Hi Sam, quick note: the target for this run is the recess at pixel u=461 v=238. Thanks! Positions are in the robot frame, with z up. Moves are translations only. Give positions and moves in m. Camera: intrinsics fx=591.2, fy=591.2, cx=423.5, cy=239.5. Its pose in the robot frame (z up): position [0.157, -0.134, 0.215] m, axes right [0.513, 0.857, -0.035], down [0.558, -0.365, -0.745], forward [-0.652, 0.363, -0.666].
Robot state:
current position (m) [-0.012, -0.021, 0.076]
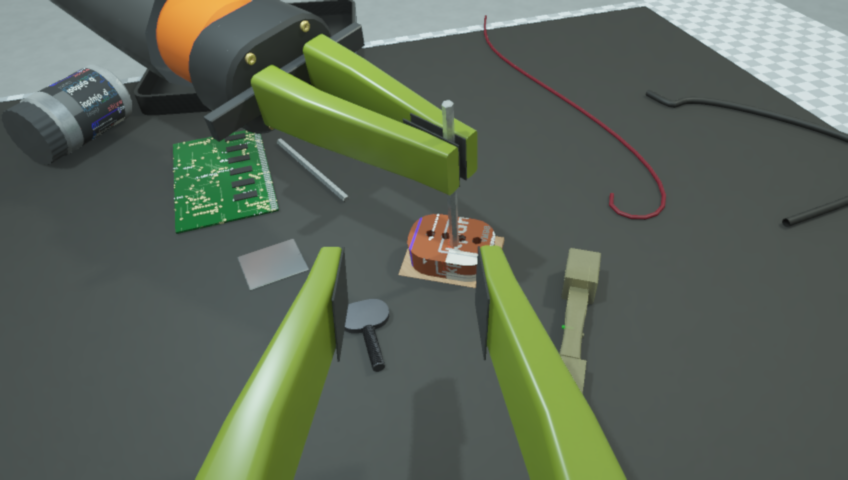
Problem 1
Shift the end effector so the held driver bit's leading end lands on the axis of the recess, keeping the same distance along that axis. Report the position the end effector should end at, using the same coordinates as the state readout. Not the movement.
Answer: [-0.017, -0.014, 0.077]
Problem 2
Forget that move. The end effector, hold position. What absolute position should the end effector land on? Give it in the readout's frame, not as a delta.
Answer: [-0.012, -0.021, 0.076]
